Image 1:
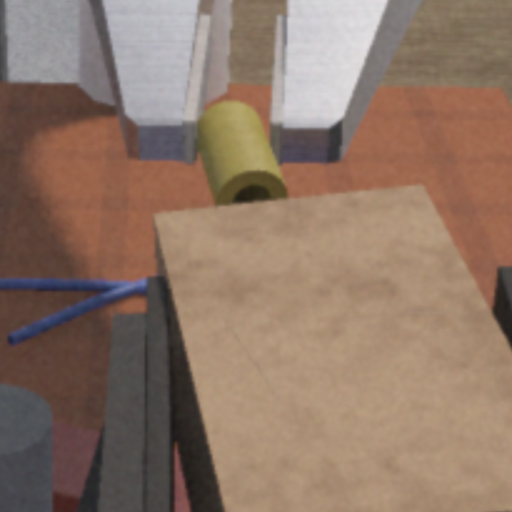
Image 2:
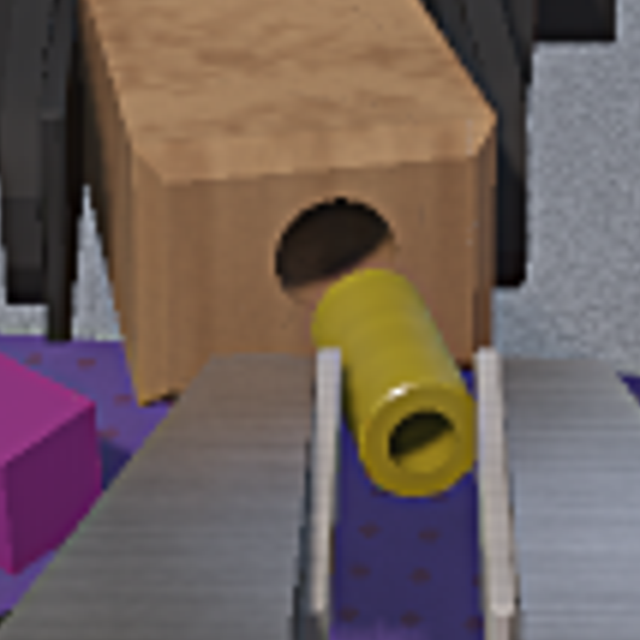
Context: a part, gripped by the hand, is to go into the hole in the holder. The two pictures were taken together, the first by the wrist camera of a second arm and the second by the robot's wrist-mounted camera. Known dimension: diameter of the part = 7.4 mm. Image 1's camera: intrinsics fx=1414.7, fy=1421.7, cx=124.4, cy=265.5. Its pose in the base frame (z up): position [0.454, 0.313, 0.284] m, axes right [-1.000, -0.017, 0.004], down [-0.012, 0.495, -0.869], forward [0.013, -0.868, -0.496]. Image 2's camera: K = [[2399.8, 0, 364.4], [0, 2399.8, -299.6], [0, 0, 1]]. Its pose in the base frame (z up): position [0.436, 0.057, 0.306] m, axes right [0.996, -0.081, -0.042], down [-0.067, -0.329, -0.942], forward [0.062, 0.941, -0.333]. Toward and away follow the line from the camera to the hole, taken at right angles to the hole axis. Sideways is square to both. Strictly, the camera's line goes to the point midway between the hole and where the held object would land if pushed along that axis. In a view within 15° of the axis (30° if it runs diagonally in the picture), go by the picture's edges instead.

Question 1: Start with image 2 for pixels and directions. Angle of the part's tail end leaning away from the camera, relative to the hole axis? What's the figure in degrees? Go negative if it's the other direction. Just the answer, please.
0.0
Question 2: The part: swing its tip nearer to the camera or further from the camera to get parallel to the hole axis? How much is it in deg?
0.0°
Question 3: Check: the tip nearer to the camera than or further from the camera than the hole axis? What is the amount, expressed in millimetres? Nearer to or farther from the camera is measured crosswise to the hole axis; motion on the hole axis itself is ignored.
nearer, 0.2 mm
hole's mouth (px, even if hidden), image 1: x=273, y=262
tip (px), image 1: x=252, y=201
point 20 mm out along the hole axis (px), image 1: x=235, y=153
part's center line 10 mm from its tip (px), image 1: x=234, y=150
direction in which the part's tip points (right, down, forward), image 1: [0.12, 0.58, -0.81]
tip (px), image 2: x=369, y=324
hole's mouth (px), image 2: x=336, y=256
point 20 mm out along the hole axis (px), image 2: x=403, y=406
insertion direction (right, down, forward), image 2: [-0.21, -0.22, 0.95]
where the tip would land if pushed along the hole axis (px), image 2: x=337, y=252
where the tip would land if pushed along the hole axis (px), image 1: x=272, y=259
